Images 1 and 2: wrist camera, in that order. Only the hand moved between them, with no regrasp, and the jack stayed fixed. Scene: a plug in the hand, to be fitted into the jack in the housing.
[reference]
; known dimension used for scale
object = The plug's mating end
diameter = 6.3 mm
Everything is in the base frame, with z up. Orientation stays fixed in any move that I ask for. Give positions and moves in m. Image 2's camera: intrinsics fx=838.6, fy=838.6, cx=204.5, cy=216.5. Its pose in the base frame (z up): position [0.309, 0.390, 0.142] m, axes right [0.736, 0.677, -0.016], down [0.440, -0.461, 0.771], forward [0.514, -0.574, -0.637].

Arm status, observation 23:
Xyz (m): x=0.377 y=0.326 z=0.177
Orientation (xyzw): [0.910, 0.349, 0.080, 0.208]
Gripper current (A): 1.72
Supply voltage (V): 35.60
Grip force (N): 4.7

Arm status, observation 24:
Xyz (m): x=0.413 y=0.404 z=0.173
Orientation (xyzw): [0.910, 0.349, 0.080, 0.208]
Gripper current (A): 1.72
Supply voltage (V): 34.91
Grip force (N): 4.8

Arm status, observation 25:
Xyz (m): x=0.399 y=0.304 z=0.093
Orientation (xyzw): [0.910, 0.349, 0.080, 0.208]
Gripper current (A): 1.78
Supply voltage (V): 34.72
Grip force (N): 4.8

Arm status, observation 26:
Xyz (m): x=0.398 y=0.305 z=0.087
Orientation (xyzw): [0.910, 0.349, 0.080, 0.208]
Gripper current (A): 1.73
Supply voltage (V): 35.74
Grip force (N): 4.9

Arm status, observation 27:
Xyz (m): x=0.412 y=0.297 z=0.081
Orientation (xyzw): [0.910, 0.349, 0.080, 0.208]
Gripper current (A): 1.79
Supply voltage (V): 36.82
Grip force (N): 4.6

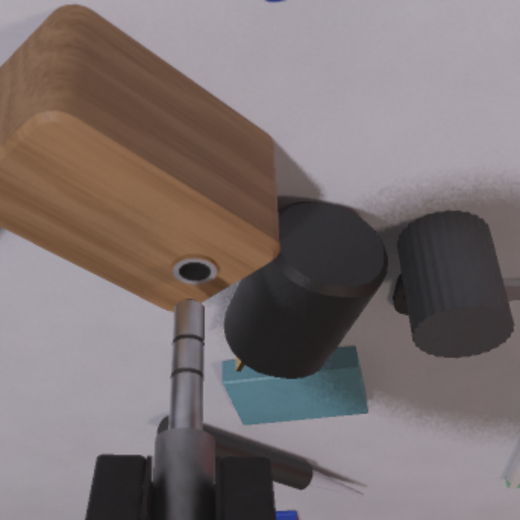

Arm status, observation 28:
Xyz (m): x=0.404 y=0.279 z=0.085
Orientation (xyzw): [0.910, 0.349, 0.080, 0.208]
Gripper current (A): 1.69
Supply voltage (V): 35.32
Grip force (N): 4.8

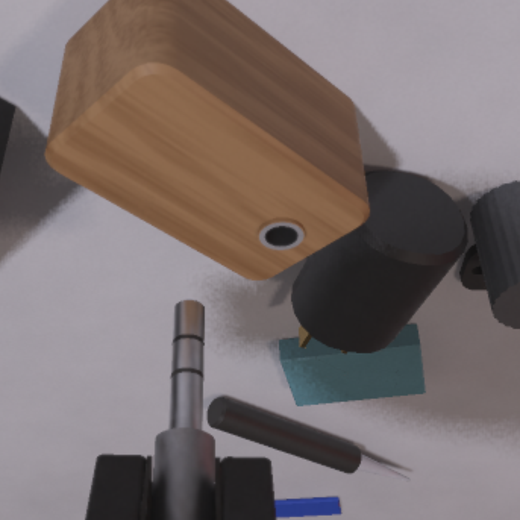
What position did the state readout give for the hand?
x=0.404 y=0.279 z=0.085
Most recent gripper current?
1.69 A
